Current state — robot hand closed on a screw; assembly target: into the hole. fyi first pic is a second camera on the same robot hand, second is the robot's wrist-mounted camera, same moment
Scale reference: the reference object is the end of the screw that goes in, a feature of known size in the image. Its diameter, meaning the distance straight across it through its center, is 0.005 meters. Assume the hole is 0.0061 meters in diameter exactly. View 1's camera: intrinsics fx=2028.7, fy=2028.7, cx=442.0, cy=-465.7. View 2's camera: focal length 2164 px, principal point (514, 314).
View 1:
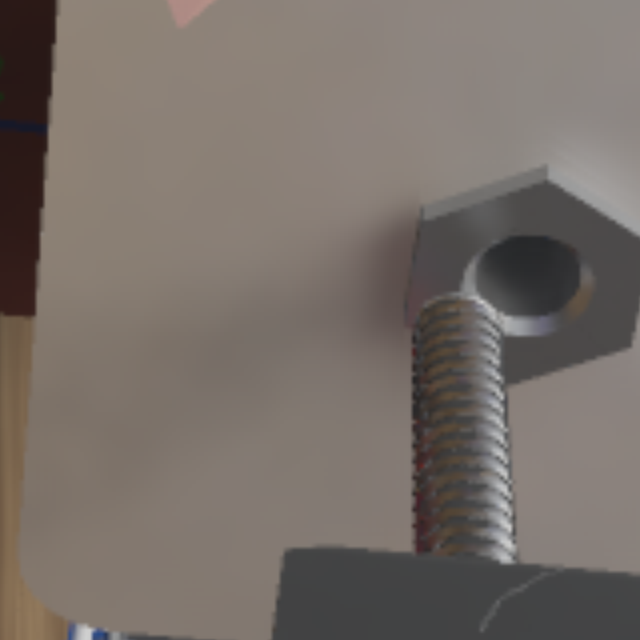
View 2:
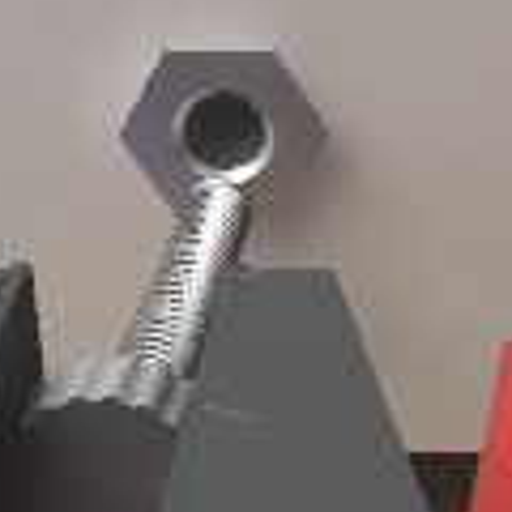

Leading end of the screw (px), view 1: (457, 325)
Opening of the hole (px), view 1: (528, 285)
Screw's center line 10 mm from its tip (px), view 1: (462, 468)
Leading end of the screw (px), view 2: (221, 208)
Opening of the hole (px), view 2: (223, 136)
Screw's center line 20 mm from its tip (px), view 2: (166, 342)
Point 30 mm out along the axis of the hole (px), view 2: (163, 337)
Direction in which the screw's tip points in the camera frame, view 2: [0.05, -0.47, 0.88]
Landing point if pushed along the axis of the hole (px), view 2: (226, 187)
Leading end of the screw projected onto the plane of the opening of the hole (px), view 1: (456, 279)
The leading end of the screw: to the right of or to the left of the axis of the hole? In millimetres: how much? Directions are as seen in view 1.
4.0 mm left
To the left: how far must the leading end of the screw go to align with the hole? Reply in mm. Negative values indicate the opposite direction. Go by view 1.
-4.0
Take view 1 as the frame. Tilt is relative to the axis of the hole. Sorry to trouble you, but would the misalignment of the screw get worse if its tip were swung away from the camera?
Yes
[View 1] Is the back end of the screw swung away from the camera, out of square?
No
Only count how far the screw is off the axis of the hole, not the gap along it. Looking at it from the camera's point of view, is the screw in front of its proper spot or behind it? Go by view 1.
front
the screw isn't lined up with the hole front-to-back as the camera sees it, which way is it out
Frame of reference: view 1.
forward, toward the camera
